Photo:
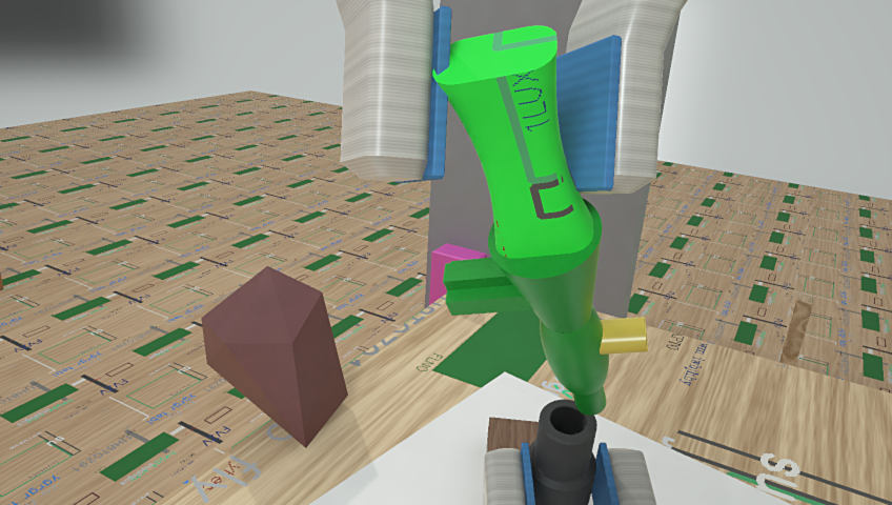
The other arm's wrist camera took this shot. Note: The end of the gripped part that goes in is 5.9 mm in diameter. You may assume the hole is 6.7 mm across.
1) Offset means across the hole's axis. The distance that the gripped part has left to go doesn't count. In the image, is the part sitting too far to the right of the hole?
Yes
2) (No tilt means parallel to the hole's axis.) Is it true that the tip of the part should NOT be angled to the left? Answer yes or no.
no
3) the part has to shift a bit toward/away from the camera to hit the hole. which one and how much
toward, 3.3 mm
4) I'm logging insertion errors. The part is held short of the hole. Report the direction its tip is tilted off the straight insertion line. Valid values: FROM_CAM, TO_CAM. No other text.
FROM_CAM
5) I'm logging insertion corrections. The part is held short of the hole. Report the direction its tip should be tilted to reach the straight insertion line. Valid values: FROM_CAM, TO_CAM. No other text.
TO_CAM
